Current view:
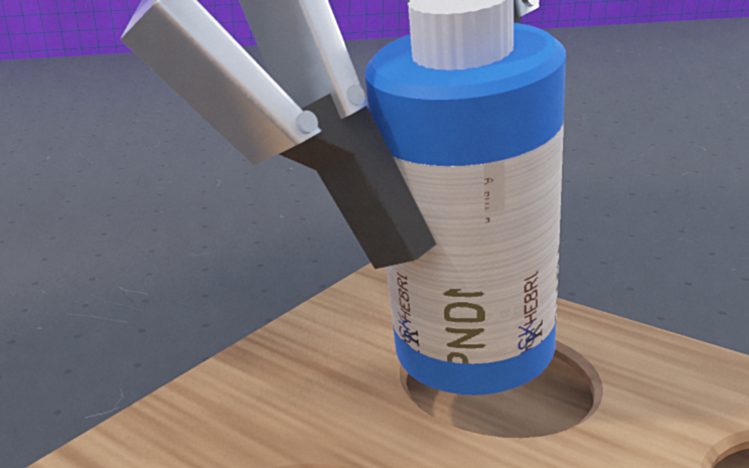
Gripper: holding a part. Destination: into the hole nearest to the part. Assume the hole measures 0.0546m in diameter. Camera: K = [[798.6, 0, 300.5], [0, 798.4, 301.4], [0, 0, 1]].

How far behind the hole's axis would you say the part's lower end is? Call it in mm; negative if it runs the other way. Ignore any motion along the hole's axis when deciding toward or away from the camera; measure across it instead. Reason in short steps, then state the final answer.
Lower end at [473, 347], hole at [498, 375]
Gap along the axis ≈ 11.3 mm
Pushed straight in, it lands at [471, 379]
Its miss has a component of 6.6 px toward the viewer
Scale that way ≈ 1.88 px/mm
Offset = 6.6 / 1.88 = 3.5 mm
Answer: -3.5

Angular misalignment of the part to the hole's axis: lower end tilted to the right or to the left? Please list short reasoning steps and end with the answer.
Lower end at [473, 347]
50 mm back along its center line: [467, 193]
If it were straight, that would be at [487, 182]
The difference has a component of 17.5 px to the left
At about 4.01 px/mm, that's 17.5 / 4.01 = 4.4 mm
Its top leans asin(4.4 / 50) = 5° that way, so its lower end points to the right
Answer: Right

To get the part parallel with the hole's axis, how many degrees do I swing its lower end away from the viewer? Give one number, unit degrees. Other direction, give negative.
-8

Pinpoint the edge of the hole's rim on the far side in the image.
[501, 329]

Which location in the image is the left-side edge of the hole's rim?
[406, 366]

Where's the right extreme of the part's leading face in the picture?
[547, 349]

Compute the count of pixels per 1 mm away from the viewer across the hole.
1.9

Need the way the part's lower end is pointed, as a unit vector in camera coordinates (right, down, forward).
[0.15, 0.80, 0.57]

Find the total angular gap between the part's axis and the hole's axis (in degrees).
10

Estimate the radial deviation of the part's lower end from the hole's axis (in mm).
8.6
